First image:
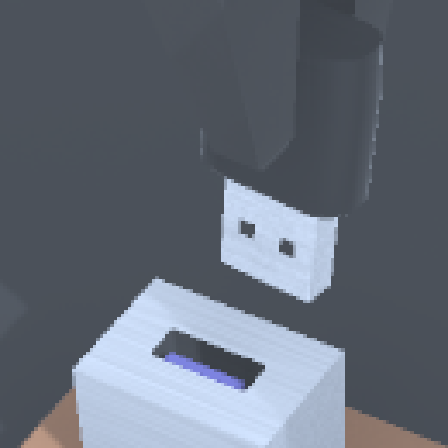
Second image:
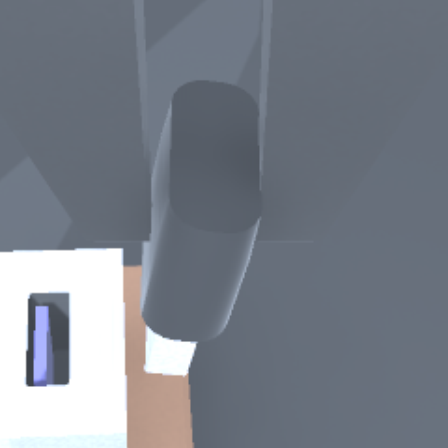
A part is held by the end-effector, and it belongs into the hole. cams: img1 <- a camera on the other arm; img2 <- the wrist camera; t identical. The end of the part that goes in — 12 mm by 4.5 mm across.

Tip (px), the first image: (274, 274)
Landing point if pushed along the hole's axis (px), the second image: (166, 338)
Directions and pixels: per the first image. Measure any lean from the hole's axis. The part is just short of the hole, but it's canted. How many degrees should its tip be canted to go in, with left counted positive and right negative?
-6°
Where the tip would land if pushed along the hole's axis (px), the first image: (275, 290)
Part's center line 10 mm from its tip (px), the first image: (282, 194)
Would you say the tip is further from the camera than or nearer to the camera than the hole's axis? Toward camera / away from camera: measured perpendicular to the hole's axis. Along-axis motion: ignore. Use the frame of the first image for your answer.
Further
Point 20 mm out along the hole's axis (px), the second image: (36, 224)
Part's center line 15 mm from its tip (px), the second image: (189, 247)
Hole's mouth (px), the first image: (208, 360)
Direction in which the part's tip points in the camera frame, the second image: [-0.17, 0.63, 0.76]
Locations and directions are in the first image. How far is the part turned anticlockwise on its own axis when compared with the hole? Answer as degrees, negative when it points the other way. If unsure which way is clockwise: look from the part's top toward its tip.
-4
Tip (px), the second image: (166, 326)
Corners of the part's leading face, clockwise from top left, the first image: (218, 262), (242, 244), (331, 286), (308, 304)
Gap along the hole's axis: 2.3 mm
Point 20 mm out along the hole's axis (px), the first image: (198, 209)
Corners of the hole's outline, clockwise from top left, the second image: (28, 293), (70, 291), (69, 385), (25, 386)
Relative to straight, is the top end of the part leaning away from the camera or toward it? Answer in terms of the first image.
It leans 5 degrees away from the camera.
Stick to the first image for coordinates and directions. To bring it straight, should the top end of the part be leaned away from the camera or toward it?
Lean it 5 degrees toward the camera.
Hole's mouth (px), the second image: (48, 337)
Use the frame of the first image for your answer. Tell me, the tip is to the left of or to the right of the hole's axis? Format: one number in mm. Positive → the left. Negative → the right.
-7.7
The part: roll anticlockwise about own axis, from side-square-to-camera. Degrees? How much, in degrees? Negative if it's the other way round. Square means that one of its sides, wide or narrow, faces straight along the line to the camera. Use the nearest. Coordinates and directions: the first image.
-31
